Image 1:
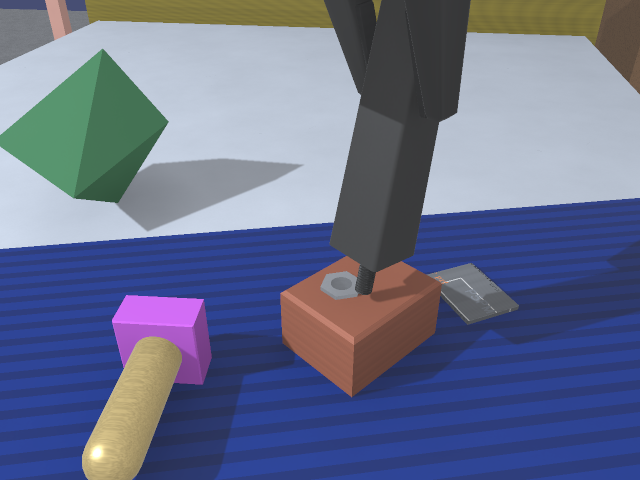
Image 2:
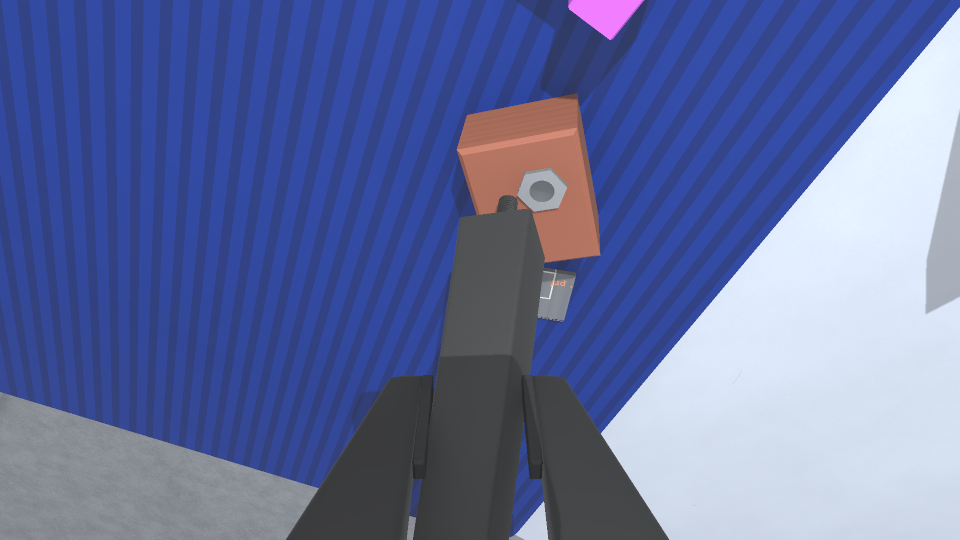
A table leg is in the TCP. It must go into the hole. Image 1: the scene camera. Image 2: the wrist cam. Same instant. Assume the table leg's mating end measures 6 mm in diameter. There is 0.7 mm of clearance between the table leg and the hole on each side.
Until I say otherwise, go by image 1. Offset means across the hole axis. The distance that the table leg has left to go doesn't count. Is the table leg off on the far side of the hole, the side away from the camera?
No
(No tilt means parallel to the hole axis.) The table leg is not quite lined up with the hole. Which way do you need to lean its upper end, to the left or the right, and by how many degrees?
To the left, 7°
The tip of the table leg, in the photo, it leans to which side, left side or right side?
left
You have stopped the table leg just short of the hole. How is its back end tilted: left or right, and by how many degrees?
Right, 7°
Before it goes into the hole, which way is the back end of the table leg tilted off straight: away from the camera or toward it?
The back end is tilted 4° away from the camera.
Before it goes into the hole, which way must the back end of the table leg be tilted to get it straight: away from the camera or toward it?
The back end must be tilted 4° toward the camera.
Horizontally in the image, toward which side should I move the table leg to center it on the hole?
The left.
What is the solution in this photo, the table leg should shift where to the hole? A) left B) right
A
